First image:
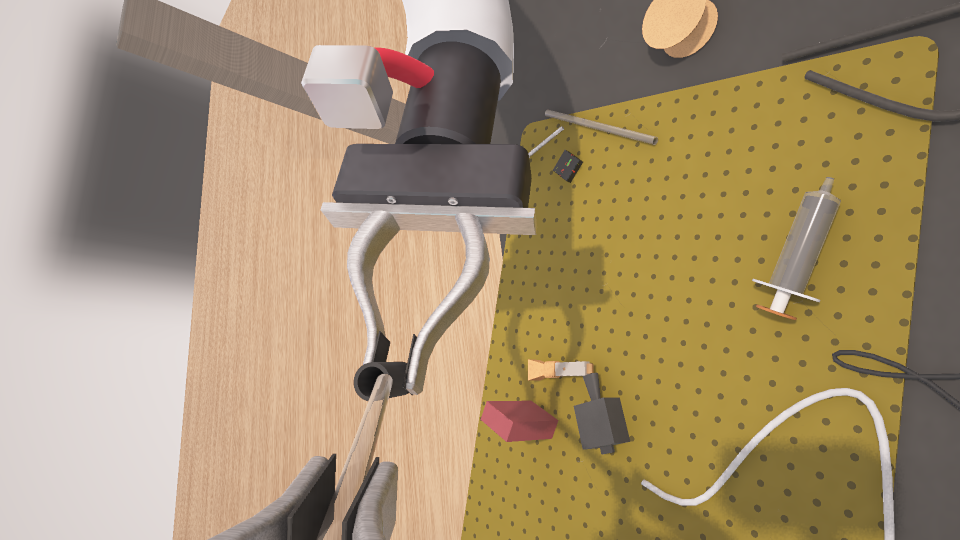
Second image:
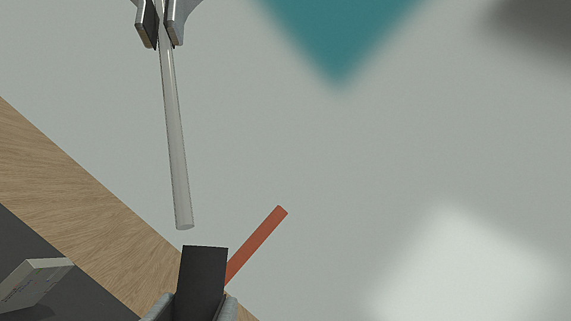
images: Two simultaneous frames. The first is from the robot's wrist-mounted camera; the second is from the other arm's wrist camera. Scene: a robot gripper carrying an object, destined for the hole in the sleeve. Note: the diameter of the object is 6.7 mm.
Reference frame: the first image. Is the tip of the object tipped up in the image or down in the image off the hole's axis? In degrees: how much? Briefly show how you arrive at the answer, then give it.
Tip at (384, 381)
50 mm back along its center line: (371, 423)
If it were straight, that would be at (326, 388)
The difference has a component of 40.4 px down in the image
At about 3.21 px/mm, that's 40.4 / 3.21 = 12.6 mm
Its tail end leans asin(12.6 / 50) = 15° that way, so its tip points up in the image
So: Up, 15°
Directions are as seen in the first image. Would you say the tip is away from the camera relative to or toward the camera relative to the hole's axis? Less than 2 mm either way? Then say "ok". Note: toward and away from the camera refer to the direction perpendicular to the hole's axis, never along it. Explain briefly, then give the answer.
The first image: tip at (384, 381), hole at (371, 381)
The second image: tip at (185, 227), hole at (205, 246)
Let g be the gap along the axis, d the offset away from the first image's camera, and s the offset downward in the first image
s ≈ 0.6 mm
In the first image it looks -5.2 mm out along the axis: 0.39 g + 0.92 d = -5.2
In the second image it looks 6.4 mm out along the axis: 1.0 g + 0.01 s = 6.4
Solving: g = 6.4 mm, d = -8.4 mm
So: Toward
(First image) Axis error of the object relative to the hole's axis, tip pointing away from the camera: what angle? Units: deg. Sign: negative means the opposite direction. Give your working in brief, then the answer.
Tip at (384, 381)
50 mm back along its center line: (371, 423)
If it were straight, that would be at (326, 388)
The difference has a component of 37.9 px toward the camera
At about 2.92 px/mm, that's 37.9 / 2.92 = 13.0 mm
Its tail end leans asin(13.0 / 50) = 15° that way, so its tip points away from the camera
So: 15
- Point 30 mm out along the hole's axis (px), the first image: (339, 385)
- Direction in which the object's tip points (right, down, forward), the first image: [-0.09, -0.06, 0.99]
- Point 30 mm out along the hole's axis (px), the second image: (215, 168)
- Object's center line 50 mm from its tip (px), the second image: (173, 119)
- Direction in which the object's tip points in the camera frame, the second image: [0.25, 0.86, -0.44]
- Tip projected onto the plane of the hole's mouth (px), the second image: (182, 245)
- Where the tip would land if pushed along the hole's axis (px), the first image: (390, 381)
